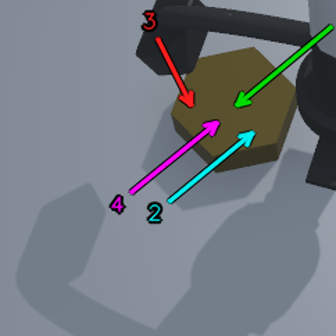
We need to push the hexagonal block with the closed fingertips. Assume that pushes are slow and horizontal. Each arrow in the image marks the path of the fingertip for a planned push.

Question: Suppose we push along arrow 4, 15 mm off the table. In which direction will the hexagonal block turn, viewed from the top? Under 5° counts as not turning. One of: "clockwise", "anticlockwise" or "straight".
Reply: straight
